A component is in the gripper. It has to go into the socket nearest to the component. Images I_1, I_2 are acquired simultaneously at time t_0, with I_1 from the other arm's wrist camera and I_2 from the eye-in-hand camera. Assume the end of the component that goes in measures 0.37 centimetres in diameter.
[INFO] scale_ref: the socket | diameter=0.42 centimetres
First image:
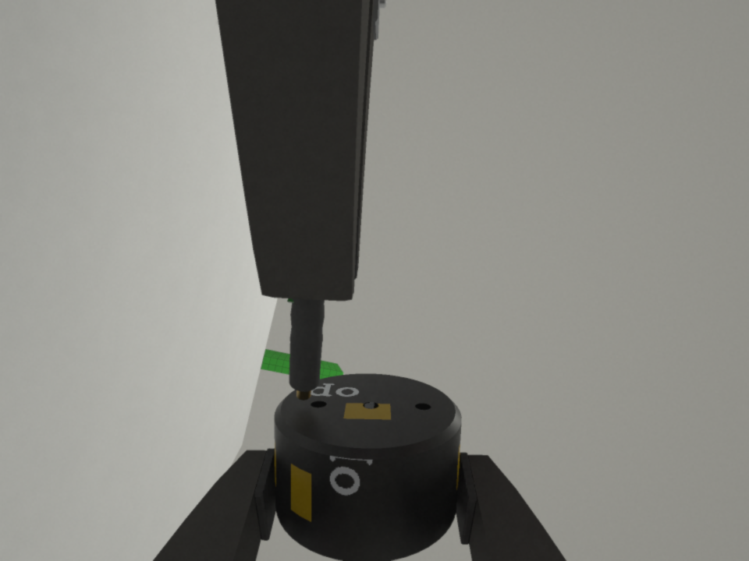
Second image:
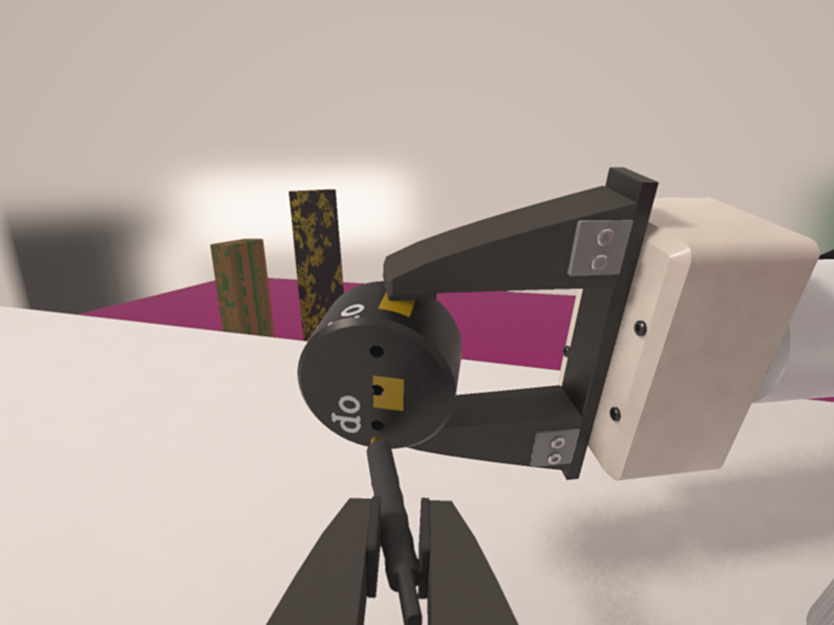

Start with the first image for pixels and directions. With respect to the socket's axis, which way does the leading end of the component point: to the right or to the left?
Left
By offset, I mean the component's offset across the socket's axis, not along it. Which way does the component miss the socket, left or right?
left
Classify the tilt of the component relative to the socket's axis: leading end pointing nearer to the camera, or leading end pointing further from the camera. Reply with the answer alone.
Further
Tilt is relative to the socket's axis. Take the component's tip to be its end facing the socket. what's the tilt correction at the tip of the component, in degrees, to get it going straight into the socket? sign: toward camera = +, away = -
+21°
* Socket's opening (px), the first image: [318, 404]
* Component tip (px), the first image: [303, 395]
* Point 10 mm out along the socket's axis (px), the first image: [318, 367]
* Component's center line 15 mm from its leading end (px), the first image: [305, 349]
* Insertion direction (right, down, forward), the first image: [-0.02, 0.99, 0.16]
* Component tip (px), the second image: [377, 440]
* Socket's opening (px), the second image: [377, 425]
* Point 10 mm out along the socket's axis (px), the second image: [369, 448]
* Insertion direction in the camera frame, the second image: [0.15, -0.48, 0.87]
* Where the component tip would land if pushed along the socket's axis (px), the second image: [378, 435]
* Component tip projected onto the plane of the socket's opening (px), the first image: [303, 404]
